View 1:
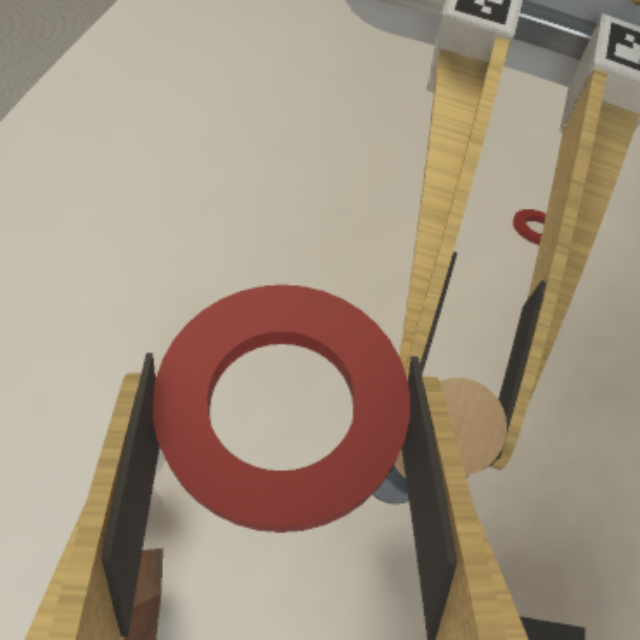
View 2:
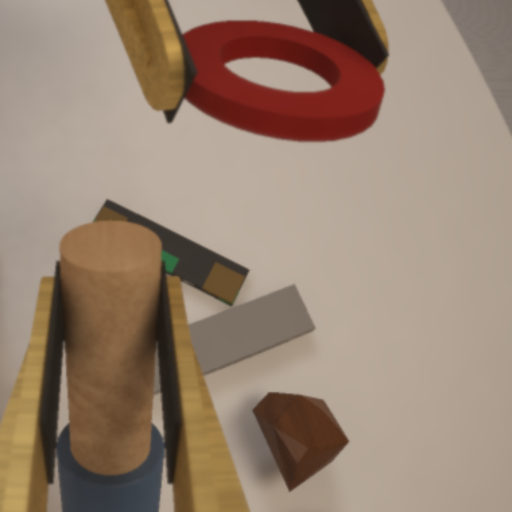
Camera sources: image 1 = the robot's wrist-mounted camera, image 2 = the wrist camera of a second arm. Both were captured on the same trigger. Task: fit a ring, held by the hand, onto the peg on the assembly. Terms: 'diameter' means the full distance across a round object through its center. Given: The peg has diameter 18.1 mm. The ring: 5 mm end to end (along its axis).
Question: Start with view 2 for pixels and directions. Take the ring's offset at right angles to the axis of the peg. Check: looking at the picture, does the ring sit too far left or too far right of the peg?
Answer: Too far right
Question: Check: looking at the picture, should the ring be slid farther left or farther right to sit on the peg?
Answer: Farther left
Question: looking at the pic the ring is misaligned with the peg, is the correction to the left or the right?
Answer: to the left
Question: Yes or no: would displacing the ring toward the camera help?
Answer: Yes
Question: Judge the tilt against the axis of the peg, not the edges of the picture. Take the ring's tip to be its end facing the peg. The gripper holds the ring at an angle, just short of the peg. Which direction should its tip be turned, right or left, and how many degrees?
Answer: Right, 3.0 degrees
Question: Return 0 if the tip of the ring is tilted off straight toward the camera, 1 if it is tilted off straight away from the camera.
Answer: 1
